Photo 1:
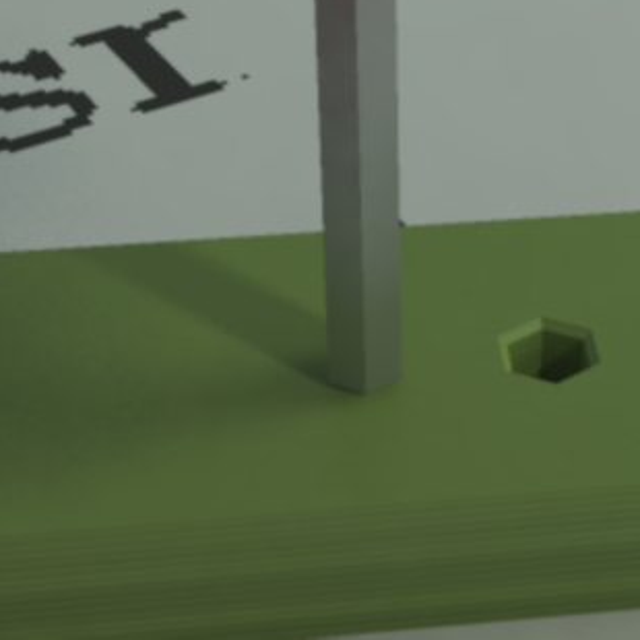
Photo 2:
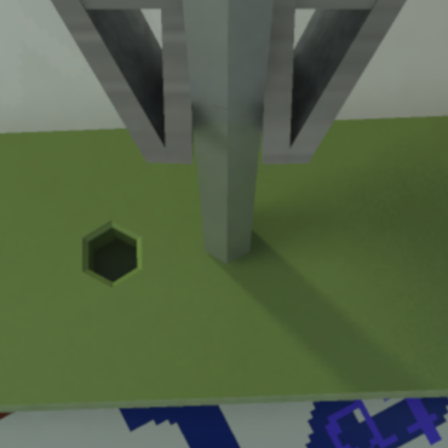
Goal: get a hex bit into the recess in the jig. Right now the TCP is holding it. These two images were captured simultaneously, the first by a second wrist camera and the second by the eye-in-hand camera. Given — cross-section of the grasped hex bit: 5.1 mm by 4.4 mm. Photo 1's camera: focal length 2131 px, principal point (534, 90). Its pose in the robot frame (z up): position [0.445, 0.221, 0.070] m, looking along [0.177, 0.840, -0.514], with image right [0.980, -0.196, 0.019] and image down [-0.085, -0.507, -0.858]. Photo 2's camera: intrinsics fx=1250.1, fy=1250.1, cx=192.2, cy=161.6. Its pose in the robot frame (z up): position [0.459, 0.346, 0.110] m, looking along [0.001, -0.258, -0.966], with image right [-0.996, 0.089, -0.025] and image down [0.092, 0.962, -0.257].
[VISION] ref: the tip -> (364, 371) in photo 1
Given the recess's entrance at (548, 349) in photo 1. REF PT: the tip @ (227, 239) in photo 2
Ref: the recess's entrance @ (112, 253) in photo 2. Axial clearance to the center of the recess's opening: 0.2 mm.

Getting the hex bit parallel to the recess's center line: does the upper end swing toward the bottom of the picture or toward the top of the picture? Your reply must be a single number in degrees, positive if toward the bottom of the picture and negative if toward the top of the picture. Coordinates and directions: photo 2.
0
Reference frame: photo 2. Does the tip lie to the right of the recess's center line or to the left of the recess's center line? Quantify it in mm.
Right, 11.3 mm
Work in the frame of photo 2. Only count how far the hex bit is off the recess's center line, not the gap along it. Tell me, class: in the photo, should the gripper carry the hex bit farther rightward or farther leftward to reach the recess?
It should carry it farther leftward.
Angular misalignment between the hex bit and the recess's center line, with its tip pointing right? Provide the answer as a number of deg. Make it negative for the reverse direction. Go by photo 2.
0
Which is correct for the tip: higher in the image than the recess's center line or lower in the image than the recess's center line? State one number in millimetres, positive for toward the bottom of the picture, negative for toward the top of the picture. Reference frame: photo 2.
-1.4
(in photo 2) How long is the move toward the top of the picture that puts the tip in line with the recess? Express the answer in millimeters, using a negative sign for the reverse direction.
-1.4
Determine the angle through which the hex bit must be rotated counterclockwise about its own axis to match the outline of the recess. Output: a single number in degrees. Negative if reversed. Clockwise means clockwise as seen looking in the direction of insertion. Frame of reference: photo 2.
3
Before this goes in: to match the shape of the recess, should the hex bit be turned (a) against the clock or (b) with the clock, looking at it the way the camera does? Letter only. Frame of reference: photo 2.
a
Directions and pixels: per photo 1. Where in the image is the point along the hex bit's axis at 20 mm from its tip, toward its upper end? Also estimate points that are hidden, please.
(357, 85)
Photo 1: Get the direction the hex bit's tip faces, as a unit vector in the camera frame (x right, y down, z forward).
[-0.02, 0.86, 0.51]
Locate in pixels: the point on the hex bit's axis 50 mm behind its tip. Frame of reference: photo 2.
(227, 73)
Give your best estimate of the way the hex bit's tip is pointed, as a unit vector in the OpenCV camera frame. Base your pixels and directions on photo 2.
[0.03, 0.26, 0.97]
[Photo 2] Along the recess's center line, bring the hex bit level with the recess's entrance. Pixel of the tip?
(227, 239)
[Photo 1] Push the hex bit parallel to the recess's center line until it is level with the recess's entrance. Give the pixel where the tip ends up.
(364, 373)
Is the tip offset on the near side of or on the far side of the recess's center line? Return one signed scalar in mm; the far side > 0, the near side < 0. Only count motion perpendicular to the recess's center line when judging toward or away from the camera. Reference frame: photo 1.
-2.2
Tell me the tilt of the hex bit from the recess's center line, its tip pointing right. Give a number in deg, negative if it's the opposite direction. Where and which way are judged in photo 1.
0
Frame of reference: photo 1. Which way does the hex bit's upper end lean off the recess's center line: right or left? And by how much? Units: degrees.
0°
